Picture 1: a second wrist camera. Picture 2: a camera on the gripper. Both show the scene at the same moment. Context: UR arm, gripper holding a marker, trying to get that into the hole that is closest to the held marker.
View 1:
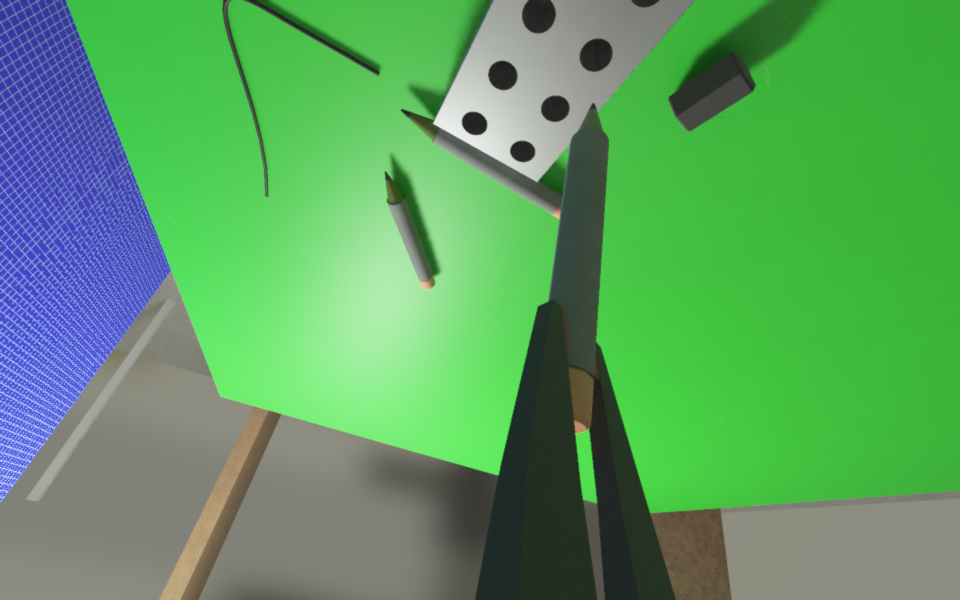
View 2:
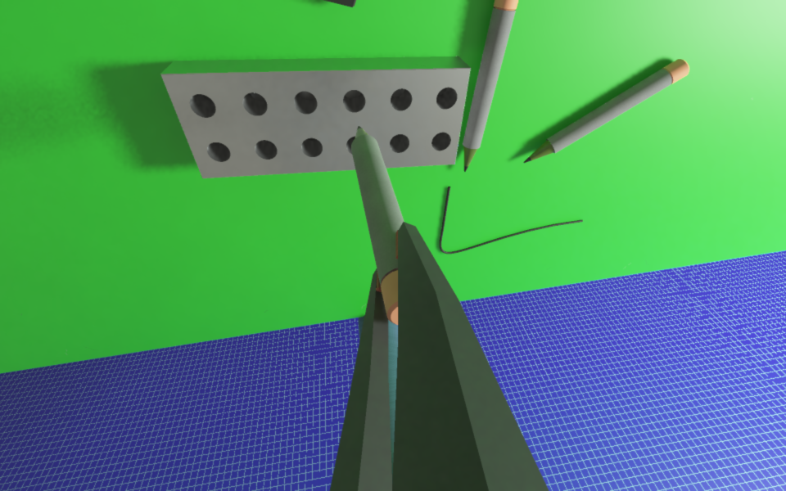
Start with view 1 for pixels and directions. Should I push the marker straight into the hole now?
Yes. It's lined up and straight, so slide it straight in.
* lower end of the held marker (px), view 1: (593, 104)
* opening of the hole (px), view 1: (595, 55)
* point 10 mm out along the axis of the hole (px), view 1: (595, 66)
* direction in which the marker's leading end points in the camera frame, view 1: [0.20, -0.83, 0.52]
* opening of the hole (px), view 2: (354, 101)
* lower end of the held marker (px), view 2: (359, 127)
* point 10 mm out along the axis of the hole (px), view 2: (355, 107)
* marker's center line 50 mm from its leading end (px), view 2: (371, 172)
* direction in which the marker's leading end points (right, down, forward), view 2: [-0.19, -0.67, 0.71]
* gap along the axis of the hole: 39.6 mm
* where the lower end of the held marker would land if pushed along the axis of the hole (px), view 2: (354, 101)
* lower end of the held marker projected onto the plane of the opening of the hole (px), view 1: (596, 55)
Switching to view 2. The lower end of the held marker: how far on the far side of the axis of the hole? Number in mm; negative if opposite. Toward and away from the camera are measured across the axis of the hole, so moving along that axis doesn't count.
0.0
